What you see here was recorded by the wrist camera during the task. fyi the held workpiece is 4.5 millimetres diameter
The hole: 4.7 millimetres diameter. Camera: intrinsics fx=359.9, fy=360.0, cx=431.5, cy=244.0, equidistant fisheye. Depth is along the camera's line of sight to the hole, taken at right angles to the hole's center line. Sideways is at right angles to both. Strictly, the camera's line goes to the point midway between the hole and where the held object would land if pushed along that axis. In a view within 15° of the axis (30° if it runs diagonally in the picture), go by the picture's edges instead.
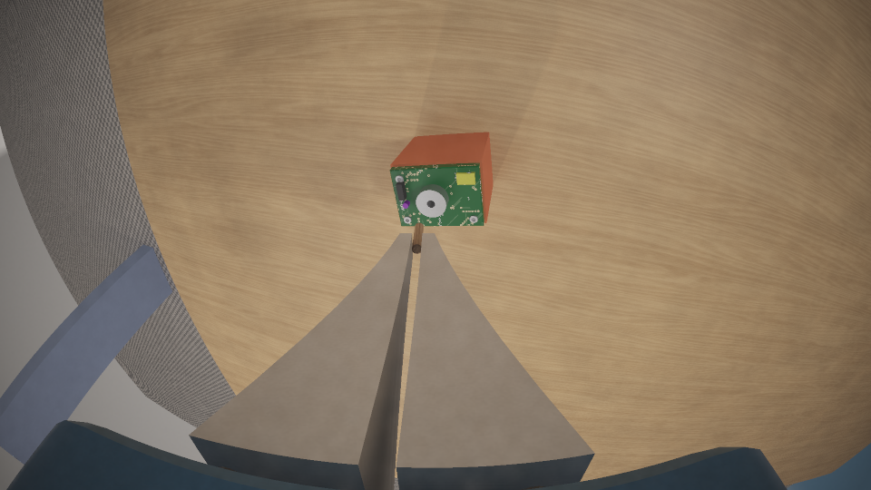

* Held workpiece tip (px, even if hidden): [419, 226]
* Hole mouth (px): [430, 204]
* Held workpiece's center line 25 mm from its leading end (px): [417, 245]
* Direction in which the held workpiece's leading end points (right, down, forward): [0.00, -0.37, 0.93]
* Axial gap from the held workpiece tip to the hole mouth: 26 mm
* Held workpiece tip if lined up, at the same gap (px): [419, 228]
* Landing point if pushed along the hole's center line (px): [430, 202]
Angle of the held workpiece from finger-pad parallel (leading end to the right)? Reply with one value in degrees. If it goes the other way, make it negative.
0
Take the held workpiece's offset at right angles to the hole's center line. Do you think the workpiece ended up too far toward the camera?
Yes
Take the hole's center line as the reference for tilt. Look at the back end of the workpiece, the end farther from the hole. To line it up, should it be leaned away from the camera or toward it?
Away
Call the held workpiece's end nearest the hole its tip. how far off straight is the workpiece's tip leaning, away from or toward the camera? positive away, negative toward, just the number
+17°
